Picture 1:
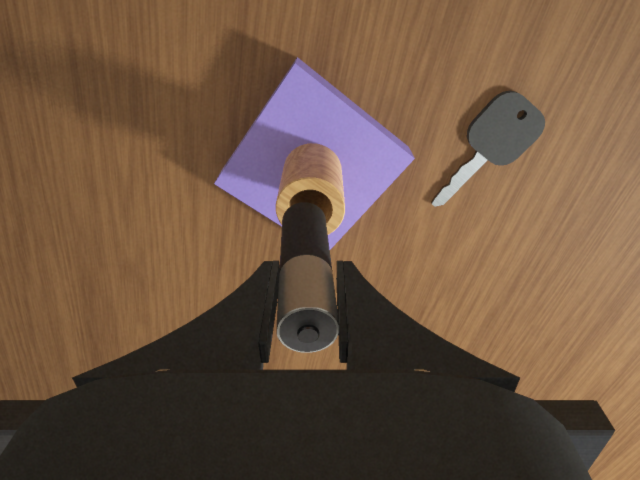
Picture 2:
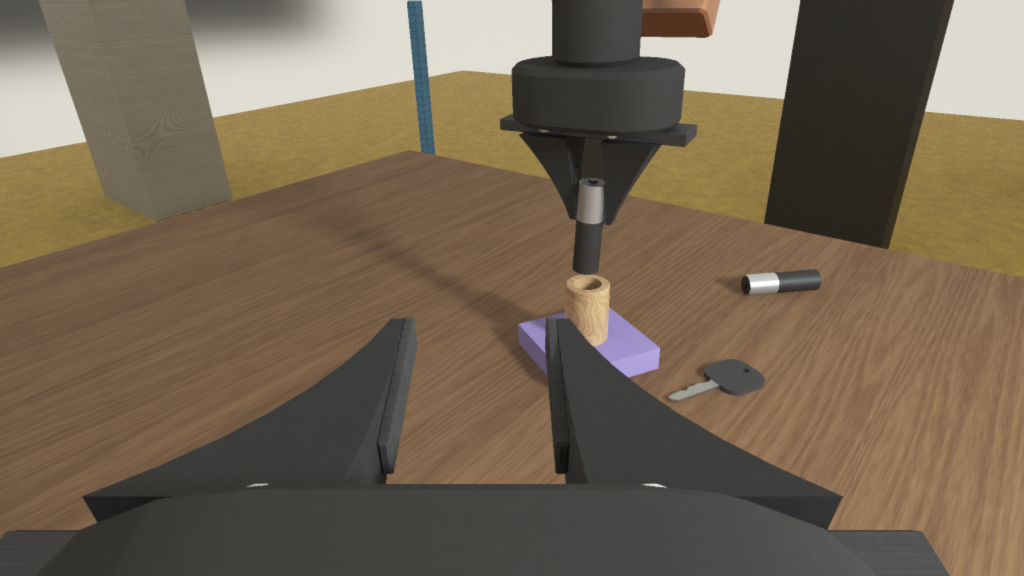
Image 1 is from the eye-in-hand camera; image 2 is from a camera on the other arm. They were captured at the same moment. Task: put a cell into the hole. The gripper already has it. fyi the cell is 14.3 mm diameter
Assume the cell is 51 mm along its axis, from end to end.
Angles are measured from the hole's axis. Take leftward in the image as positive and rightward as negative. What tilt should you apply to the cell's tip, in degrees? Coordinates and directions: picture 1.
-3.4°
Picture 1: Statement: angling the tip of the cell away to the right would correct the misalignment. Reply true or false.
true
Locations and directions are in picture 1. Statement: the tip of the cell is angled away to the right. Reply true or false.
false
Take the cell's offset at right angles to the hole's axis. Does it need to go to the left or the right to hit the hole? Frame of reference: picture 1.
right
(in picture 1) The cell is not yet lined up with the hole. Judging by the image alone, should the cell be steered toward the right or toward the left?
Toward the right
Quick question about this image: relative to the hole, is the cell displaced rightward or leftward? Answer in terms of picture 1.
It's displaced leftward.
